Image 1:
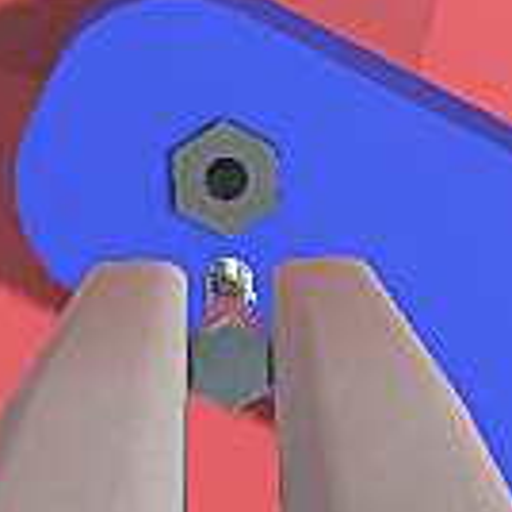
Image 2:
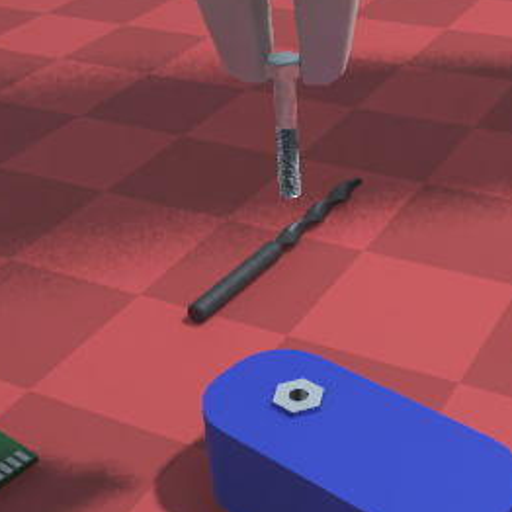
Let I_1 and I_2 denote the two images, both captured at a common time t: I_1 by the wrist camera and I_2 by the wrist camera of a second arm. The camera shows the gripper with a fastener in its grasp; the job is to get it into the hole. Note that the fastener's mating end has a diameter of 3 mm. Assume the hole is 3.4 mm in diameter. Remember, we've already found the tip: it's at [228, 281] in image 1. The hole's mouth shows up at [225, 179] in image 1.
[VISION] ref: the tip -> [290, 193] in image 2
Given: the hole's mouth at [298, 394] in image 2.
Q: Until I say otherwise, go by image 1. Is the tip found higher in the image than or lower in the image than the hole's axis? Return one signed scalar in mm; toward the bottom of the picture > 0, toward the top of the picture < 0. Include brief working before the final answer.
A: Tip at [228, 281], hole at [225, 179]
Gap along the axis ≈ 36.1 mm
Pushed straight in, it lands at [226, 168]
Its miss has a component of 10.6 px toward the top of the picture
Scale that way ≈ 13.15 px/mm
Offset = 10.6 / 13.15 = 0.8 mm
Answer: -0.8
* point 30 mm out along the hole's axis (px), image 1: [227, 271]
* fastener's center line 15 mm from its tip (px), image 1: [229, 345]
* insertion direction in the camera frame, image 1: [0.01, 0.01, 1.00]
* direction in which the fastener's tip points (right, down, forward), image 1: [0.01, 0.01, 1.00]
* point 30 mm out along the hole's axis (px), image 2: [290, 234]
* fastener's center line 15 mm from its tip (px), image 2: [285, 90]
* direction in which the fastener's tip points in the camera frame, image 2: [0.04, 0.77, 0.64]
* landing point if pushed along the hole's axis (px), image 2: [299, 391]

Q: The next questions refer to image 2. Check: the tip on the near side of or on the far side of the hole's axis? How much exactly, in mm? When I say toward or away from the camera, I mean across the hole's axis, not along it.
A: far side, 0.8 mm

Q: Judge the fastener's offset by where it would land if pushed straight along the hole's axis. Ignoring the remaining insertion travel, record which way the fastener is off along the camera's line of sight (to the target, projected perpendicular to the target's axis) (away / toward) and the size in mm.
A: Away, 0.8 mm
